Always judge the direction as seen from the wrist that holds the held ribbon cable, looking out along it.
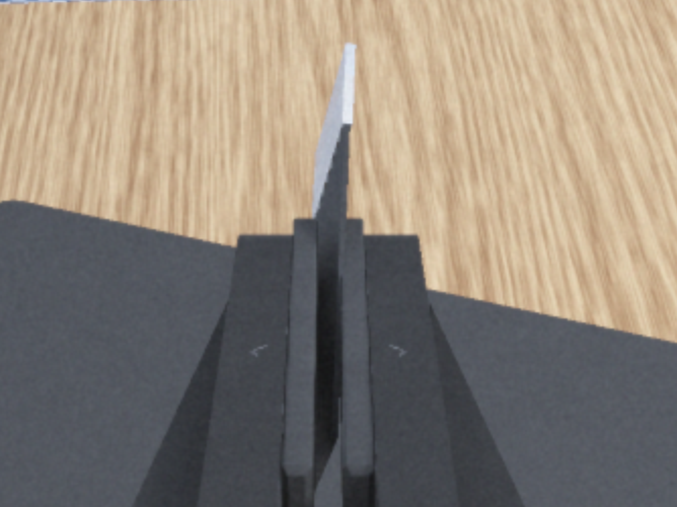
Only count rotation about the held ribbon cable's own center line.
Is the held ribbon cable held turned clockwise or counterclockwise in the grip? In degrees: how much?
Clockwise, 11°
